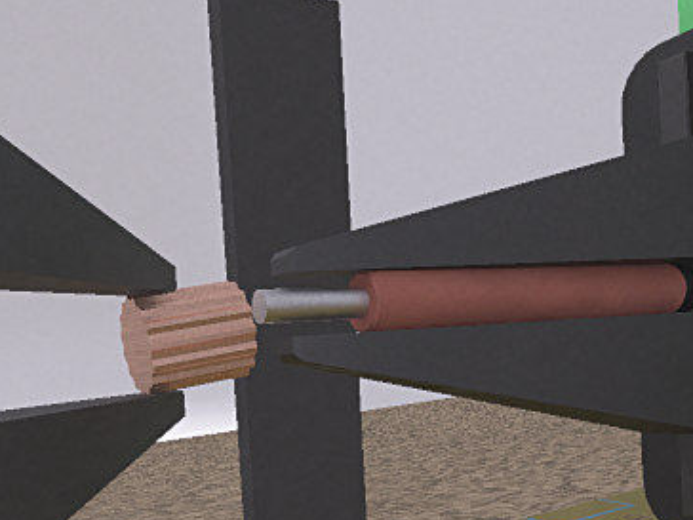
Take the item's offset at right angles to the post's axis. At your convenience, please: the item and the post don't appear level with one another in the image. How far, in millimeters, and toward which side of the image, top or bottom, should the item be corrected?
Toward the top, 4 mm
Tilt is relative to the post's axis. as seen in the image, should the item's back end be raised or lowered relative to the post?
it should be raised.
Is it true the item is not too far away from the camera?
No
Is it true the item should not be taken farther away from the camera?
Yes
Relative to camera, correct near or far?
Near
